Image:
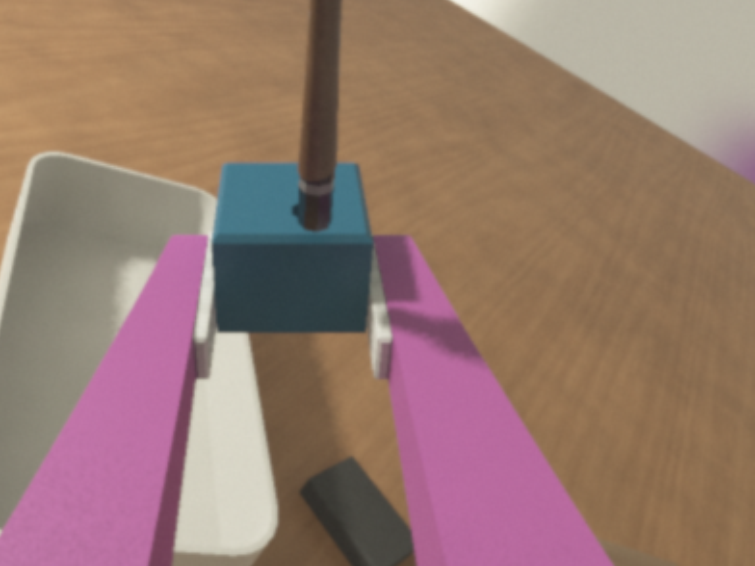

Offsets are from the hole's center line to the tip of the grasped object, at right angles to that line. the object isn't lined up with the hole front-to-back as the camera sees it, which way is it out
forward, toward the camera
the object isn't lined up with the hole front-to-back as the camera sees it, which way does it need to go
back, away from the camera
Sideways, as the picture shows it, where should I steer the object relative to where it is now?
Further left
